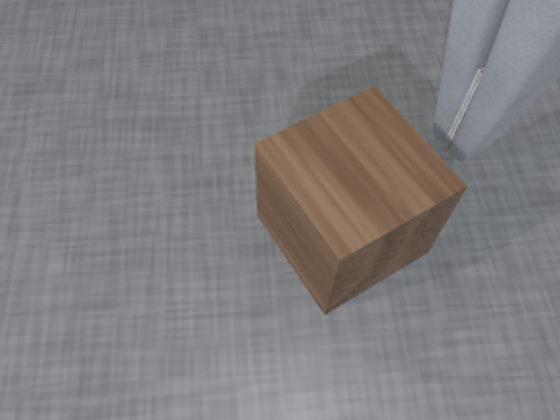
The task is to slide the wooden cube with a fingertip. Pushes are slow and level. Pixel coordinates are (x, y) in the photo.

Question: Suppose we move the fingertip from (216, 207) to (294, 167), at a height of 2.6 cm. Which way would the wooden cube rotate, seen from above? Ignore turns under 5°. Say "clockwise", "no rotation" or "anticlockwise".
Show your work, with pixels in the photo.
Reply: In the photo, it goes mostly right.
The center of mass is at (349, 202). Projected to the push's height, it's at (350, 197).
The push's line passes above the center of mass.
Pushing right, above the center of mass, turns it clockwise.
Answer: clockwise
